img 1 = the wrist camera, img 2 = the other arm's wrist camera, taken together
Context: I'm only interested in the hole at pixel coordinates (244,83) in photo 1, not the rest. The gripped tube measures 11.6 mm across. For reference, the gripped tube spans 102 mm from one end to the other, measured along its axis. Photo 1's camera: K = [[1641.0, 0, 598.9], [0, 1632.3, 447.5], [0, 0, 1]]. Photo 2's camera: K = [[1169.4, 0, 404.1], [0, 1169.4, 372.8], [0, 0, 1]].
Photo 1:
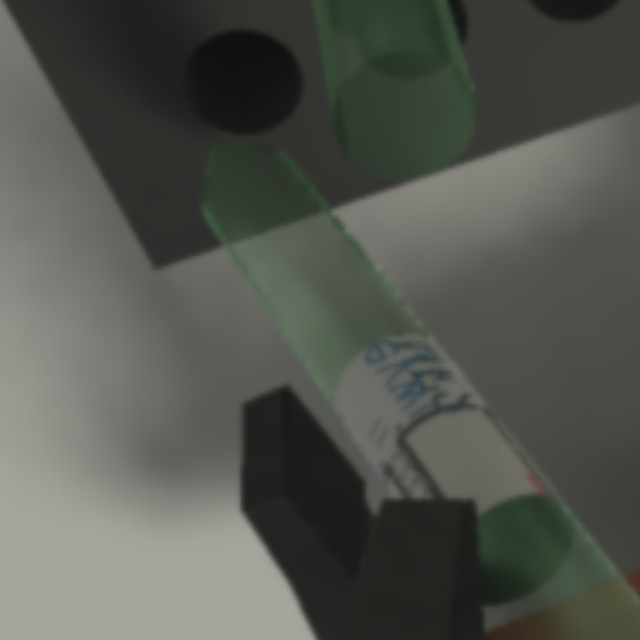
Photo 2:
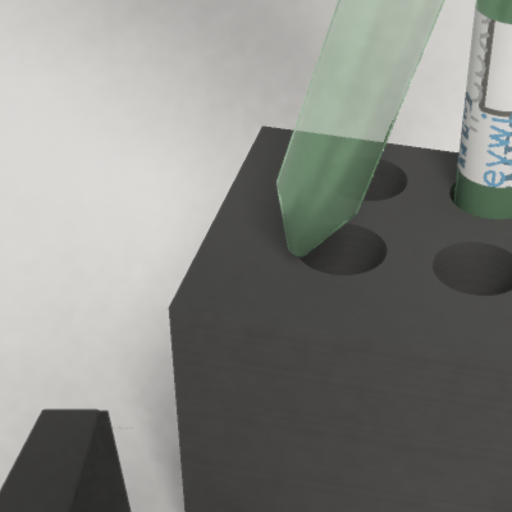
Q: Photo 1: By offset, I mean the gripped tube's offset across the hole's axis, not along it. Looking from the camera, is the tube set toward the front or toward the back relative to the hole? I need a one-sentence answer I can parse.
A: It is set toward the back.
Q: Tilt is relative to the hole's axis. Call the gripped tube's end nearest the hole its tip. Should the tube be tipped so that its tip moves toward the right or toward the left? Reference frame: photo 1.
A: Its tip should move toward the right.
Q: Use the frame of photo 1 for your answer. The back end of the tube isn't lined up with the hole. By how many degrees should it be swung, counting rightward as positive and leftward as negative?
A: -17°
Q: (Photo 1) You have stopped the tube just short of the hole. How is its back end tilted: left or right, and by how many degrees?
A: Right, 17°
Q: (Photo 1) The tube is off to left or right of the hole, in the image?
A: Left
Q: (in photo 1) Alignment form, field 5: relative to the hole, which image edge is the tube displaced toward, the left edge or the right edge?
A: Left edge
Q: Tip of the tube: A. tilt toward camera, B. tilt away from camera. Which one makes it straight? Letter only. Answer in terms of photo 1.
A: A
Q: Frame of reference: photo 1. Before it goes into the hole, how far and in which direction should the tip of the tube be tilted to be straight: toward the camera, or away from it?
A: 2° toward the camera
